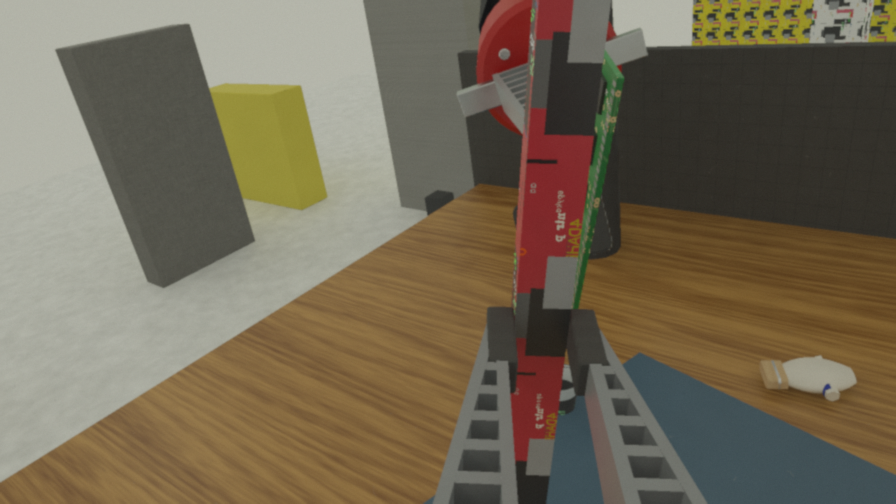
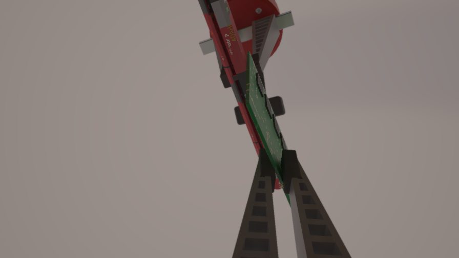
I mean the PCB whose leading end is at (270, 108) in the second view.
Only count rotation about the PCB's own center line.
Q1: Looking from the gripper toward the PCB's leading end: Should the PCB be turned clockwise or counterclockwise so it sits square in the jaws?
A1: clockwise

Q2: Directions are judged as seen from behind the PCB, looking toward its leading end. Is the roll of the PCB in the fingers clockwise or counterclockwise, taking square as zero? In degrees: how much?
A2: counterclockwise, 24°
